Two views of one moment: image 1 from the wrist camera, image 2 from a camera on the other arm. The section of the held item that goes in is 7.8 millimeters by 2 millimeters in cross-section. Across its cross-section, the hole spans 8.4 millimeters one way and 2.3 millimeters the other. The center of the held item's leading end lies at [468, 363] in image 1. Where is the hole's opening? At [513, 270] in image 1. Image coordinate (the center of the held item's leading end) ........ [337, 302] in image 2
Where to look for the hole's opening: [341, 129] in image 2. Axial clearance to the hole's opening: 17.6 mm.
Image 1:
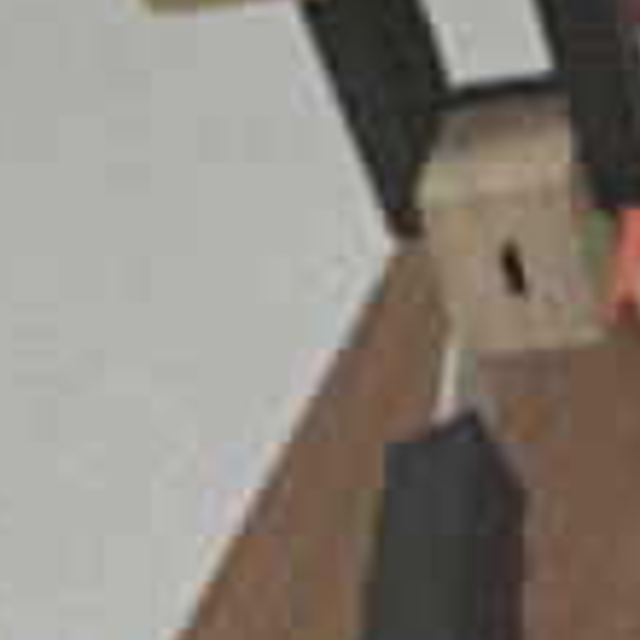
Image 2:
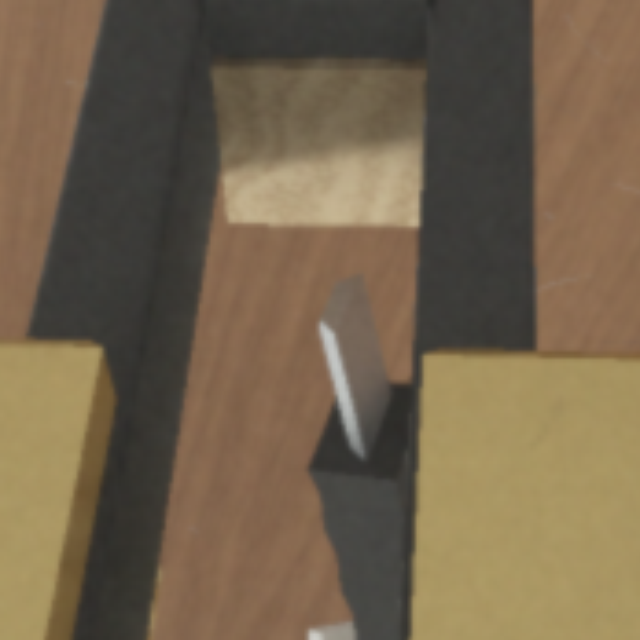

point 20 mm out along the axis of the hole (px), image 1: [479, 404]
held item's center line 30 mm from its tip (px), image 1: [445, 603]
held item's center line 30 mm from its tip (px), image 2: [396, 536]
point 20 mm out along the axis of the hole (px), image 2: [351, 296]
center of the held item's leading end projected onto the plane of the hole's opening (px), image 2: [328, 153]
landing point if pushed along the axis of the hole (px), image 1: [499, 250]
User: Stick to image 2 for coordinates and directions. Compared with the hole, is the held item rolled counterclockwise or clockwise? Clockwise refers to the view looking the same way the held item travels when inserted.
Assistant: counterclockwise
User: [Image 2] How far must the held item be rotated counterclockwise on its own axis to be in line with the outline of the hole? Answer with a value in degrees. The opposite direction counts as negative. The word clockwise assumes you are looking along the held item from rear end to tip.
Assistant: -13
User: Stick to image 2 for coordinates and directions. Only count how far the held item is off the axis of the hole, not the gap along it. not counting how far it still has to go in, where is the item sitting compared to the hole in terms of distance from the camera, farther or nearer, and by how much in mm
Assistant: nearer, 2.7 mm
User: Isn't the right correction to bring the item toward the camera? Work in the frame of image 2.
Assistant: No
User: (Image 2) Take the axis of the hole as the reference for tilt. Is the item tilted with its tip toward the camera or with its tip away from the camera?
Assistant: It's tilted 5° with its tip away from the camera.
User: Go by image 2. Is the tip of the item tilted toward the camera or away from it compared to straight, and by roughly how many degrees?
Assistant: Away from the camera, 5°
